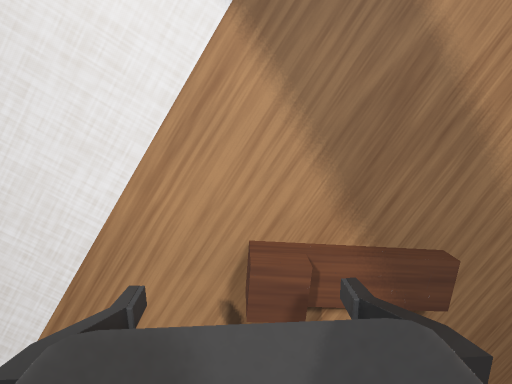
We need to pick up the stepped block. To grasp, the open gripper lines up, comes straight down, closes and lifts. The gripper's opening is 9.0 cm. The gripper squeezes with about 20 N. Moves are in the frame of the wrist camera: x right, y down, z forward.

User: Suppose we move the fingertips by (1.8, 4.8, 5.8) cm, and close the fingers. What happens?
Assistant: The fingers miss it, and close on air.
